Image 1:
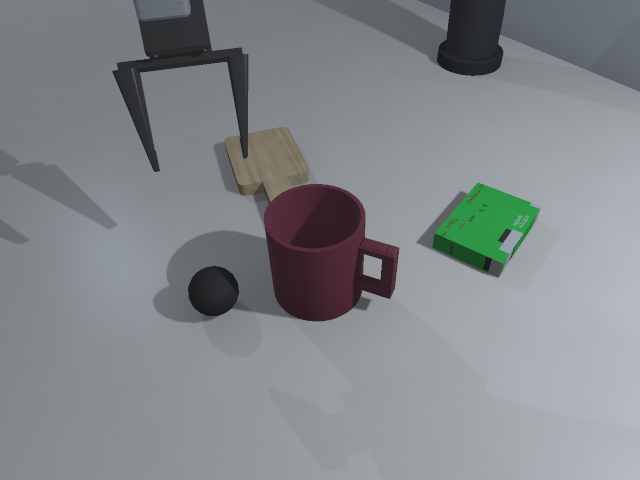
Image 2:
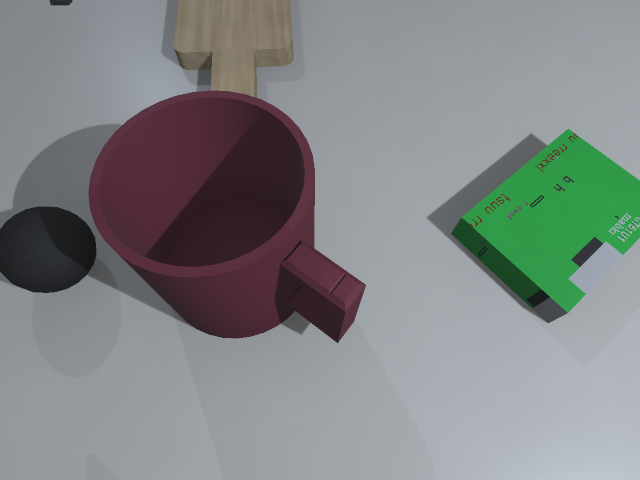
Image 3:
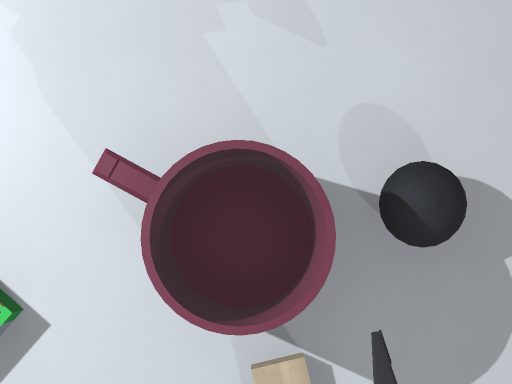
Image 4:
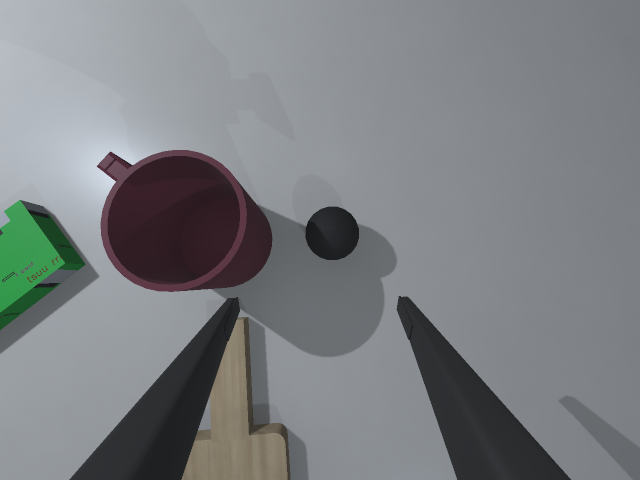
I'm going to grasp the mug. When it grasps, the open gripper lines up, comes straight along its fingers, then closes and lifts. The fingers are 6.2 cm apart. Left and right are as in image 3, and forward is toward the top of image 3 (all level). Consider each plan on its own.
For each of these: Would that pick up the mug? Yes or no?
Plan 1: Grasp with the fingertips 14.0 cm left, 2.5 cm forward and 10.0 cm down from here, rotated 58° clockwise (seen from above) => No
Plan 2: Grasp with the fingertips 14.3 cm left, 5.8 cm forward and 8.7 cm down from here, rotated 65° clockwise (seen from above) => No
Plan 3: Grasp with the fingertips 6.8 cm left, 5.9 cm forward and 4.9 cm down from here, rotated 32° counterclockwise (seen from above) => Yes
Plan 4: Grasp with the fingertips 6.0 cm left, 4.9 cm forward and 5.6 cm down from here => Yes
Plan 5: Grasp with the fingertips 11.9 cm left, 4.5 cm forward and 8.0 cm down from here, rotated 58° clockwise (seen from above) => No
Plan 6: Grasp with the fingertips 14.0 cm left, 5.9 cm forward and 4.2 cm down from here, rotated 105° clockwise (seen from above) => No
